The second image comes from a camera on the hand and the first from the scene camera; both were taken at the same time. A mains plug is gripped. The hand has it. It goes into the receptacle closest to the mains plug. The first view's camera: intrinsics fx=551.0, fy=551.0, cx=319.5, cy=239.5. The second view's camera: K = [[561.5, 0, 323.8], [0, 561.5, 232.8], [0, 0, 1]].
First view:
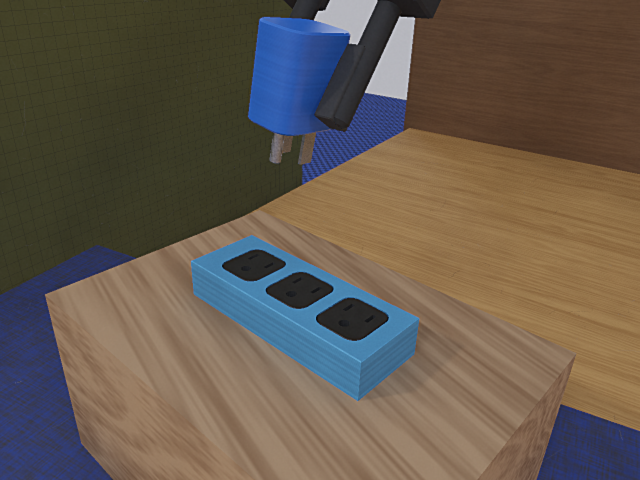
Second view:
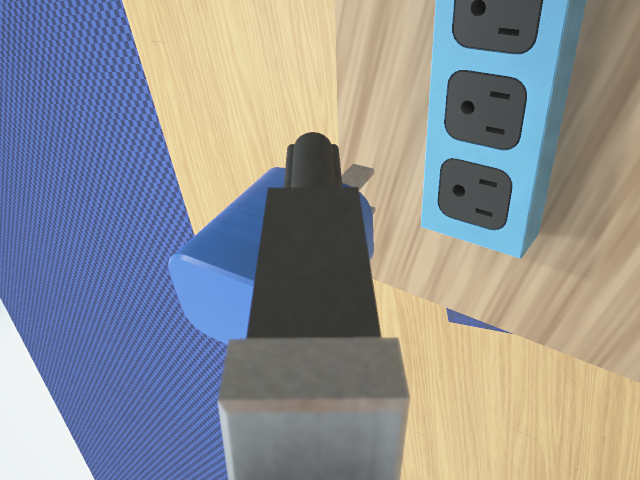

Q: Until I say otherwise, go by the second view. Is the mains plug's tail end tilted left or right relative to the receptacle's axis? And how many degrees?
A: 5° right
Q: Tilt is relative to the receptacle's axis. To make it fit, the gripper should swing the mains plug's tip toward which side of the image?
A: Right
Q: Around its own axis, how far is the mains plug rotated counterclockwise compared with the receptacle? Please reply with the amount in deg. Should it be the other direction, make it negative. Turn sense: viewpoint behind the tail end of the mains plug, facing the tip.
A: -1
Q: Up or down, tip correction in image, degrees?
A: Down 7°
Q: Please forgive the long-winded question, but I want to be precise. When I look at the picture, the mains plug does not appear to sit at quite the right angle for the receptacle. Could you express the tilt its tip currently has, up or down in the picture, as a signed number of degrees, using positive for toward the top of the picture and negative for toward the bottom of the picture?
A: +7°
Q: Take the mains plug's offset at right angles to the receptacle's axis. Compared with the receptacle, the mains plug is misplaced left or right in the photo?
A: Left
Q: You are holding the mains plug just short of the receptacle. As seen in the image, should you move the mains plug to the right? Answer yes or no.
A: Yes
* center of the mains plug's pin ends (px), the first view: (285, 159)
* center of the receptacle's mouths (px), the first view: (299, 289)
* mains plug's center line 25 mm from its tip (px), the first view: (294, 101)
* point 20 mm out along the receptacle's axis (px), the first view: (300, 253)
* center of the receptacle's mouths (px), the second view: (483, 110)
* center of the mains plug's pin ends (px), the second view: (348, 183)
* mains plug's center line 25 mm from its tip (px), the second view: (300, 235)
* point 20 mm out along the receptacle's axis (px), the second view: (459, 129)
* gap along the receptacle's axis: 70 mm
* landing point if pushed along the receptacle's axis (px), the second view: (456, 106)
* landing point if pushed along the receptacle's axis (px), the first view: (285, 297)
